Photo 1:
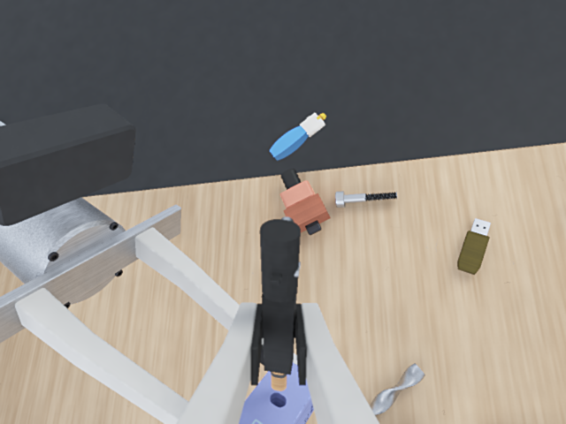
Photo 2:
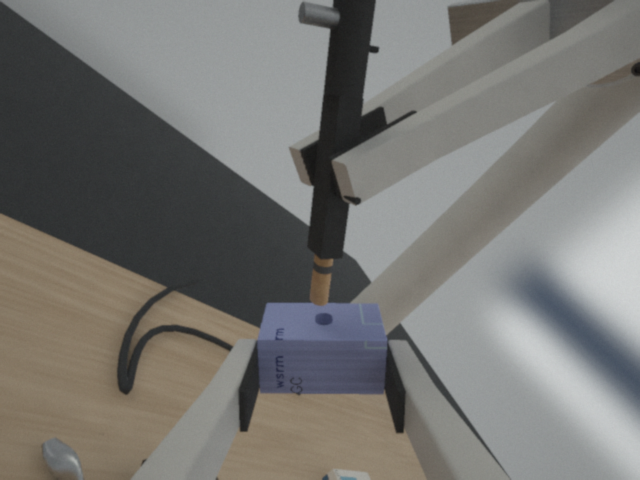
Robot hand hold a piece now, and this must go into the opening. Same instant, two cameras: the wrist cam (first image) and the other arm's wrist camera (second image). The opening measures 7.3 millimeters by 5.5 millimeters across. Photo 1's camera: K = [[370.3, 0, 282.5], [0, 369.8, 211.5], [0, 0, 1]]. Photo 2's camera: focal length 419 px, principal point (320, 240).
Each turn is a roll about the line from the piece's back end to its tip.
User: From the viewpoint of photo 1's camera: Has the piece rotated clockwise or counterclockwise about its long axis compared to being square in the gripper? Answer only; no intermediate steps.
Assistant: clockwise
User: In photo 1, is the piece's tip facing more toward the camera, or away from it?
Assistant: away
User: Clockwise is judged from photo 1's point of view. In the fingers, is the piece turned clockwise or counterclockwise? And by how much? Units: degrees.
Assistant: 10° clockwise
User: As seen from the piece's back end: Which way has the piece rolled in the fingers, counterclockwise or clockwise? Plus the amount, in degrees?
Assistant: 10° clockwise
